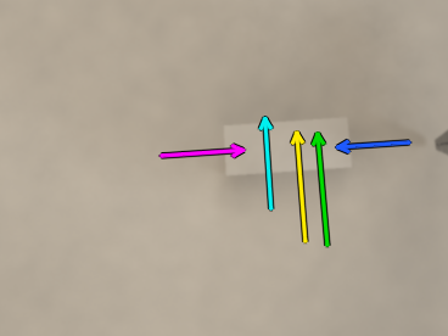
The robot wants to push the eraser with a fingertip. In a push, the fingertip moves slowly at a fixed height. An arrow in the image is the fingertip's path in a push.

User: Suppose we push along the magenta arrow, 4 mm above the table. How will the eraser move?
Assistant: It slides along with almost no turn.

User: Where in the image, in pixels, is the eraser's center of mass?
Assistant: (286, 146)

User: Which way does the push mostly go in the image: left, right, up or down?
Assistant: right

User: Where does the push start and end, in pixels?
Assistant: From (161, 155) to (242, 150)
